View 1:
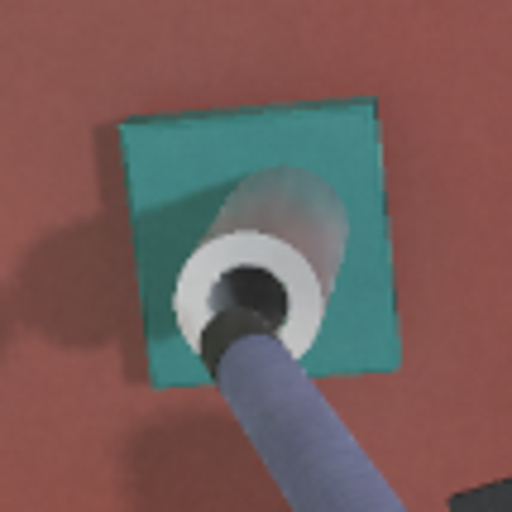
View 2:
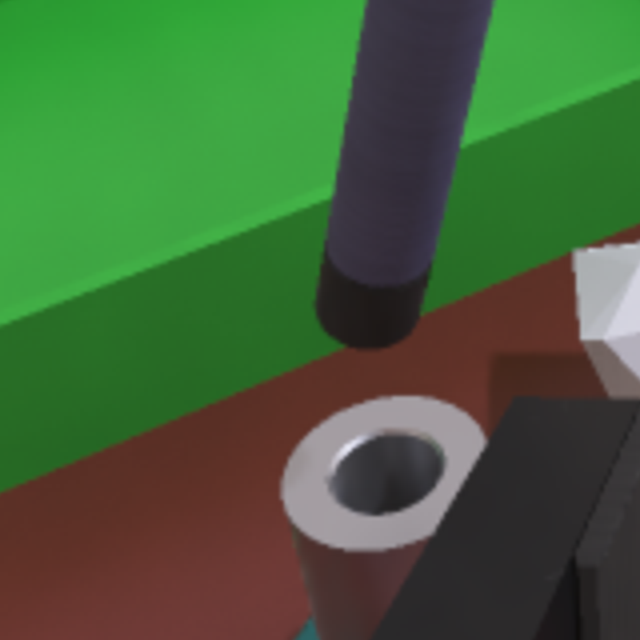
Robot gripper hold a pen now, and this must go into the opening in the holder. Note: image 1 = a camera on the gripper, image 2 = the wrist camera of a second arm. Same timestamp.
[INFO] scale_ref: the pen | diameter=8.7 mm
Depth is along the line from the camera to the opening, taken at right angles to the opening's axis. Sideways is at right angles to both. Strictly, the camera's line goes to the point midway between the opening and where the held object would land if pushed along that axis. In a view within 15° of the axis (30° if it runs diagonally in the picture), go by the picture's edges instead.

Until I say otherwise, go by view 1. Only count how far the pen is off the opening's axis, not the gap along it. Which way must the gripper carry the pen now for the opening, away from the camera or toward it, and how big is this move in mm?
Away from the camera, 1.1 mm.
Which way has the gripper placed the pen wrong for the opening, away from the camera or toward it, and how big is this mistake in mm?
Toward the camera, 1.1 mm.
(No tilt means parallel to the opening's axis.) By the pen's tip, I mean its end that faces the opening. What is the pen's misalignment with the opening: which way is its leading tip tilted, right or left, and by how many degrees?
Left, 20 degrees
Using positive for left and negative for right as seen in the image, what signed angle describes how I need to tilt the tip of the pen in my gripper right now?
-20°
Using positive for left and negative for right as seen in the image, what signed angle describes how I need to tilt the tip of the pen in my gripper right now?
-20°
